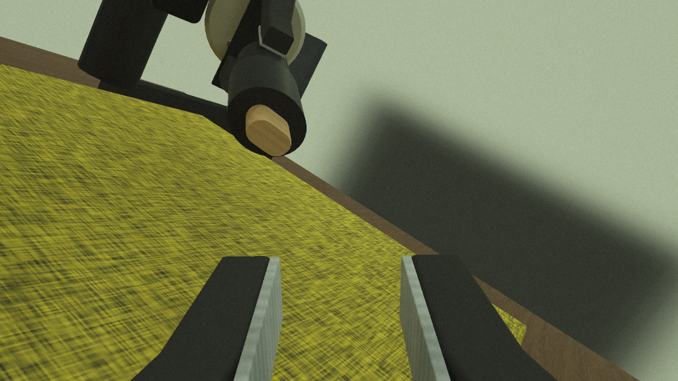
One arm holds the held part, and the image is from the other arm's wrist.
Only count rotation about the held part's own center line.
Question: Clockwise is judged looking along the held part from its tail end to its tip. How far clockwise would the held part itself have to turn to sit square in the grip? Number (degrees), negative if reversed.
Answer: 13

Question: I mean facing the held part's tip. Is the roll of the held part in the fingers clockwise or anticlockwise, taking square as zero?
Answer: clockwise

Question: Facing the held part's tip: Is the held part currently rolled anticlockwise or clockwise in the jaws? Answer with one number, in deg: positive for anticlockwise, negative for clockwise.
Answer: -13

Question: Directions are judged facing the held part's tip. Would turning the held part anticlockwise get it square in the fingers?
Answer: yes
